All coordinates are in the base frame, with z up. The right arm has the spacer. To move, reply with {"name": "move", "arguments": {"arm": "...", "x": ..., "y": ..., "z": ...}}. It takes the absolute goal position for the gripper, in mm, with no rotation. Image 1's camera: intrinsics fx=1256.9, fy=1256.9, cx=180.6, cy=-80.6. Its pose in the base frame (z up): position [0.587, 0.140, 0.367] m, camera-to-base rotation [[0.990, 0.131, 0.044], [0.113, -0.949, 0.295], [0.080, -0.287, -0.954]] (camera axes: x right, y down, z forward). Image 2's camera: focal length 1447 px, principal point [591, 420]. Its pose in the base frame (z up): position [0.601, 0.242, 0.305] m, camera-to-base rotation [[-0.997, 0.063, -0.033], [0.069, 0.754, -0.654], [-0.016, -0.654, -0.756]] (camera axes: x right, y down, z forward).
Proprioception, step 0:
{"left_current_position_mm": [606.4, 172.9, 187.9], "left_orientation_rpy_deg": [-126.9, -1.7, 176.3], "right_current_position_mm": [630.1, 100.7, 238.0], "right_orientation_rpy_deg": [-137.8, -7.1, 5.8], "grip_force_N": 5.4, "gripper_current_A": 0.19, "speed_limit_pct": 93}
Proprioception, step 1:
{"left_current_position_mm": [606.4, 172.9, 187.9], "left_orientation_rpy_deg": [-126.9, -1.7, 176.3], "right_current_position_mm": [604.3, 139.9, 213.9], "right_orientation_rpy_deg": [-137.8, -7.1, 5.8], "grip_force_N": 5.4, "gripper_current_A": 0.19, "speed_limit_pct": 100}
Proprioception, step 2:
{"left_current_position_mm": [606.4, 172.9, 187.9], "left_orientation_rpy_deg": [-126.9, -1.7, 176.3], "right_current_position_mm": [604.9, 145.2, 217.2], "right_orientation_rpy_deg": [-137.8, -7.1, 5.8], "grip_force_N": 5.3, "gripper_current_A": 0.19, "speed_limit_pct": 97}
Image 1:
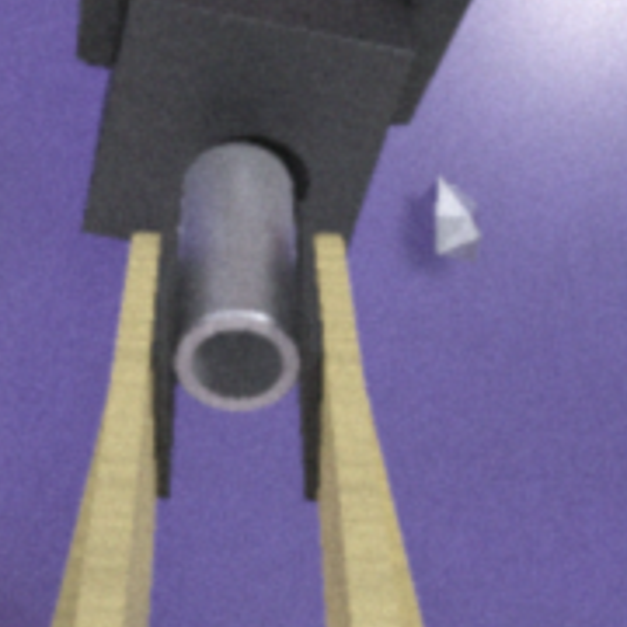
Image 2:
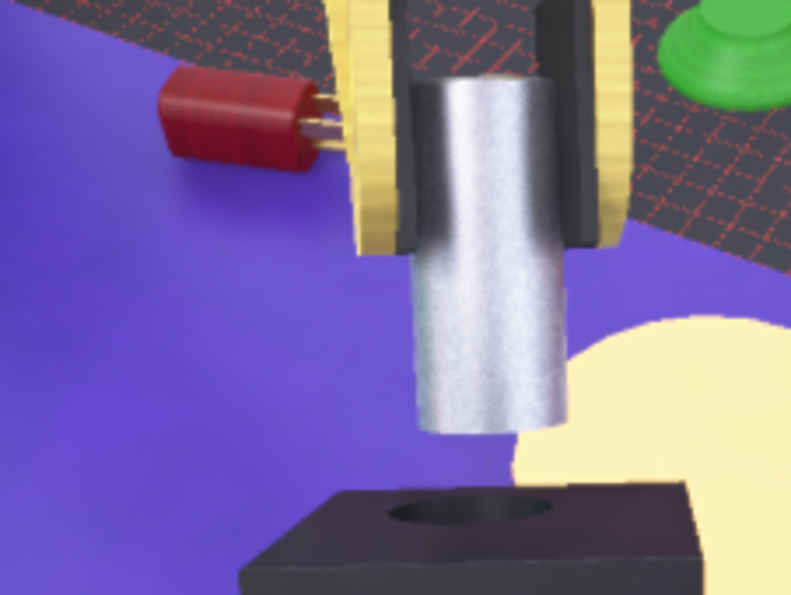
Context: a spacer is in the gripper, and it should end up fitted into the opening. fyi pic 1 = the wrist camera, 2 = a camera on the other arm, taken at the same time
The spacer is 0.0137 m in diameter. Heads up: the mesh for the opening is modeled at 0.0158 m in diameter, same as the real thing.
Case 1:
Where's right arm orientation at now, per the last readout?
[-137.8, -7.1, 5.8]
